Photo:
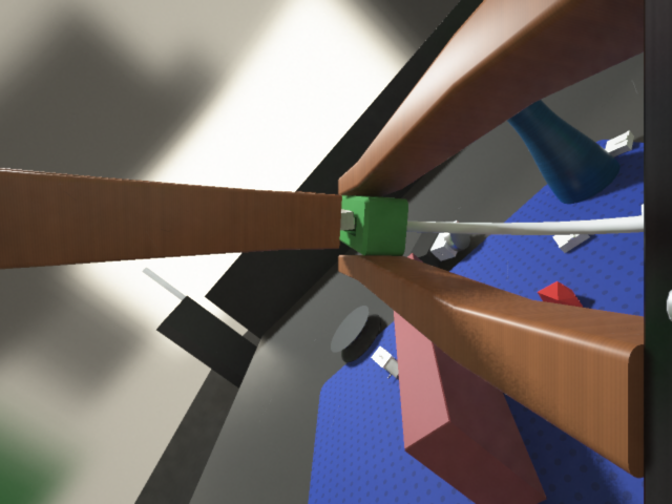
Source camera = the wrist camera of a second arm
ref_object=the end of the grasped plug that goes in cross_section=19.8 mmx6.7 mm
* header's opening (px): [349, 224]
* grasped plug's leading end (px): [346, 217]
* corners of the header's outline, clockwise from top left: [344, 213], [356, 217], [355, 236], [343, 230]
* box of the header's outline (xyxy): [343, 213, 356, 236]
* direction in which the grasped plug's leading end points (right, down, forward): [0.95, -0.14, 0.27]
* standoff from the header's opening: 0.0013 m
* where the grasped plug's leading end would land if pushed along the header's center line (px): [349, 218]
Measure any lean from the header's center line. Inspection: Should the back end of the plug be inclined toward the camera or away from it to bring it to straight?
The back end should be inclined 4° away from the camera.
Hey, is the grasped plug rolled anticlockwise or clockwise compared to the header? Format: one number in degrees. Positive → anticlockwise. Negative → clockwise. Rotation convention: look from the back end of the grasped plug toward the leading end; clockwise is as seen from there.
0
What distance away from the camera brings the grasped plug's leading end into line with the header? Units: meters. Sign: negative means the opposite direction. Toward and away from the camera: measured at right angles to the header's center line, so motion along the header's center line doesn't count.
-0.0006
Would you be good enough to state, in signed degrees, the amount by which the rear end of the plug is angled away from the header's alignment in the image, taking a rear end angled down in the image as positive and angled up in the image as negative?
+8°
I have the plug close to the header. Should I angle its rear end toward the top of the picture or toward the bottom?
Top
